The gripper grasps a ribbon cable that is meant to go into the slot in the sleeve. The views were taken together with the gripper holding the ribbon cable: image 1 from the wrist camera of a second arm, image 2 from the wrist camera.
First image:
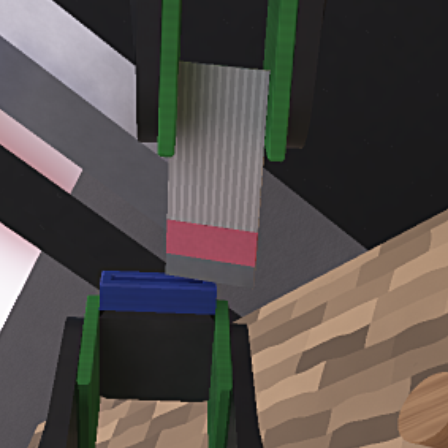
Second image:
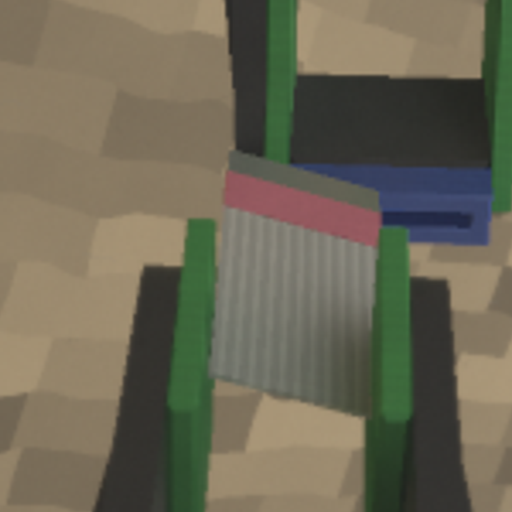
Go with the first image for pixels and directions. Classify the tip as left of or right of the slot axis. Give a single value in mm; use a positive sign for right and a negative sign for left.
8.7
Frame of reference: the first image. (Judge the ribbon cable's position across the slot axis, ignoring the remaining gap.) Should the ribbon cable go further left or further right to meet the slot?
left
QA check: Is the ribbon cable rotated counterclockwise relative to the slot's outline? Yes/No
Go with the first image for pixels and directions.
No
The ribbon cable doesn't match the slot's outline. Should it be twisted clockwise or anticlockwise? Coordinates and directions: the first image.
anticlockwise
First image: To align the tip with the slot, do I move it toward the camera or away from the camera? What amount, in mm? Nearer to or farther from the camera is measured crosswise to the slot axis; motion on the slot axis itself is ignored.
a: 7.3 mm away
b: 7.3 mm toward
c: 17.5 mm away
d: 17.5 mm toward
a
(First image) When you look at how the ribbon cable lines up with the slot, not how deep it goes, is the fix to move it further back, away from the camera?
Yes
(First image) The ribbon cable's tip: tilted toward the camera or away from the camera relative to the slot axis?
Away
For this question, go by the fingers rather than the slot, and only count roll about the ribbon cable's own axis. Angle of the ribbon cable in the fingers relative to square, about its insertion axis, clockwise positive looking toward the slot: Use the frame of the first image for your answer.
+15°
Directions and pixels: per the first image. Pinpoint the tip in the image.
(209, 280)
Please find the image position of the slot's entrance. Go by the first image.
(158, 278)
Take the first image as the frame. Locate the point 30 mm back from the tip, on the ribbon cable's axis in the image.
(218, 103)
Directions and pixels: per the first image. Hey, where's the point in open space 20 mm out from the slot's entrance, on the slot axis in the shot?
(162, 168)
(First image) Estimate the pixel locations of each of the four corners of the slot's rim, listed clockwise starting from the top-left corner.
(113, 274), (203, 278), (204, 282), (112, 279)
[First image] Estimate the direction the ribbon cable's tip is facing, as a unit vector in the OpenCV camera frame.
[-0.02, 0.86, 0.51]
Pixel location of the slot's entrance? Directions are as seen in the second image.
(388, 220)
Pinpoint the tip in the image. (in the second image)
(303, 174)
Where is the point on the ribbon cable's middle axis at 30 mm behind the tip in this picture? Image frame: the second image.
(298, 357)
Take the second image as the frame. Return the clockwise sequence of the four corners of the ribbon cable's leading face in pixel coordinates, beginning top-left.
(229, 149), (379, 191), (376, 198), (227, 156)
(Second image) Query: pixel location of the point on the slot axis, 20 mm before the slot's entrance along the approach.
(388, 346)
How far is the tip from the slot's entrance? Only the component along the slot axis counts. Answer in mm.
3.6 mm
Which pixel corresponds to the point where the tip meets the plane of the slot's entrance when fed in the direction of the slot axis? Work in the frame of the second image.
(304, 153)
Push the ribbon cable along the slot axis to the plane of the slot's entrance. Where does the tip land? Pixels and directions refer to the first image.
(208, 299)
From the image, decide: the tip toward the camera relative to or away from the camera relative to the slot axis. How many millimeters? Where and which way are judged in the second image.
Toward, 7.6 mm
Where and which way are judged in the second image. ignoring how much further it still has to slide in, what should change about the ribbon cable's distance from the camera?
make it farther
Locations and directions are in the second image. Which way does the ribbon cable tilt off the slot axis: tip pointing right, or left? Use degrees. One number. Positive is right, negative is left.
-1
